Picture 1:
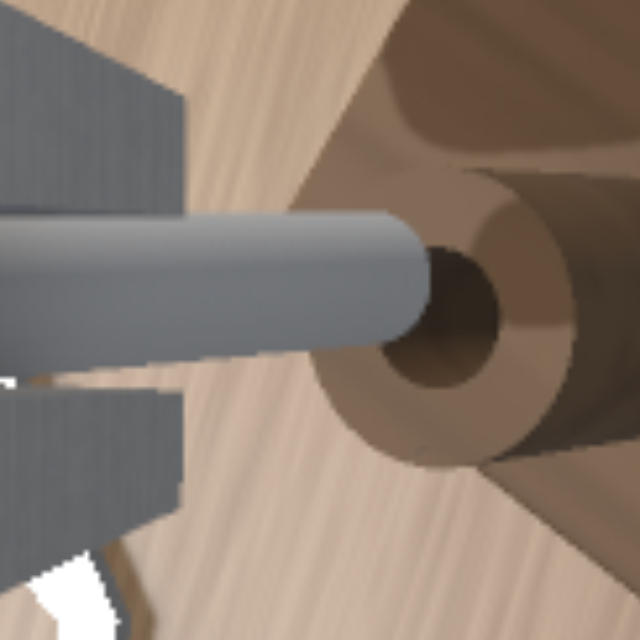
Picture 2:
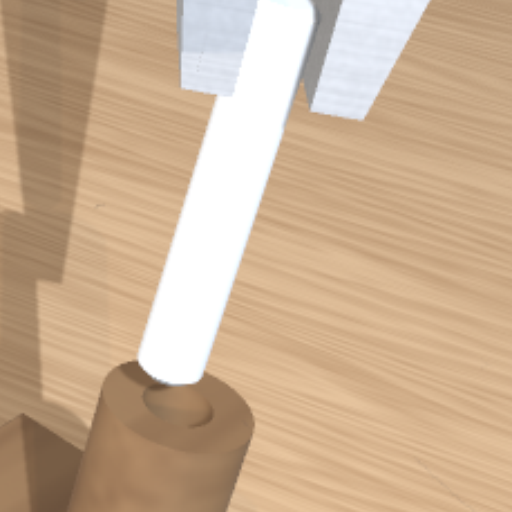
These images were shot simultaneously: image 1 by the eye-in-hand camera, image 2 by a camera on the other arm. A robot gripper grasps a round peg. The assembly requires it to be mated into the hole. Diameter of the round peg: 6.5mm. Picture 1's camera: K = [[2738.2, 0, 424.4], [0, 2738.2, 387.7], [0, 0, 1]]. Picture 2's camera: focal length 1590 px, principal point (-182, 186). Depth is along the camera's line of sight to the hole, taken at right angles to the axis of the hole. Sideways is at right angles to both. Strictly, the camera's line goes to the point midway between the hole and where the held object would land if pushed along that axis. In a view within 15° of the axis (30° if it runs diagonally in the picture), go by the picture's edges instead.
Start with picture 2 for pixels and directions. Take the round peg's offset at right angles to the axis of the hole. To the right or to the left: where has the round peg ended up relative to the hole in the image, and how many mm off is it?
To the left, 1.9 mm
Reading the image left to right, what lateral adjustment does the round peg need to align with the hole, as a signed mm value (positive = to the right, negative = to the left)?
+1.9 mm
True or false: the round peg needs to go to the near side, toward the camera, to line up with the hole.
False
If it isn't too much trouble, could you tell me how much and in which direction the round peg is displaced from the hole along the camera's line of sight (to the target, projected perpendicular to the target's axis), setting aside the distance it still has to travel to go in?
1.3 mm toward the camera
